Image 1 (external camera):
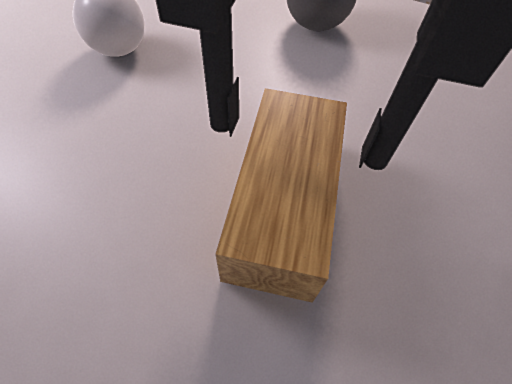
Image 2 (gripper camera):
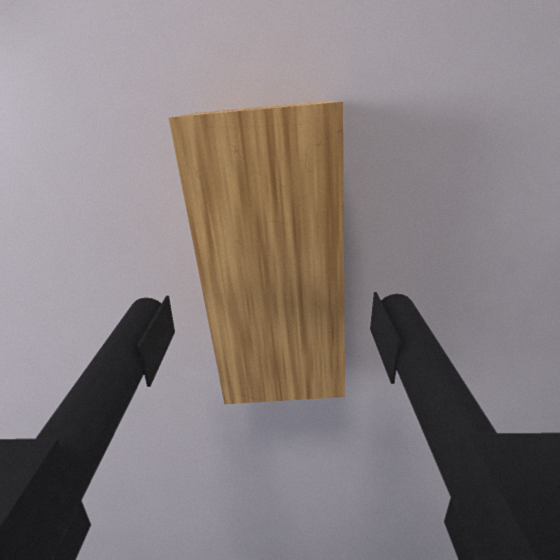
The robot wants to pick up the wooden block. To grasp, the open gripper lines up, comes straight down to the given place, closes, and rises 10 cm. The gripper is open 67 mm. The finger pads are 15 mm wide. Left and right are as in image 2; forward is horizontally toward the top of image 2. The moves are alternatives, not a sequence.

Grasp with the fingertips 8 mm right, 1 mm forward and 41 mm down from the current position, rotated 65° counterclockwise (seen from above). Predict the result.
A finger hits the wooden block on the way in.

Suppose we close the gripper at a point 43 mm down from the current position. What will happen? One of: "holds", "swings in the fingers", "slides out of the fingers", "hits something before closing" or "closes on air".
holds

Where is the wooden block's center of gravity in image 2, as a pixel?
(273, 259)
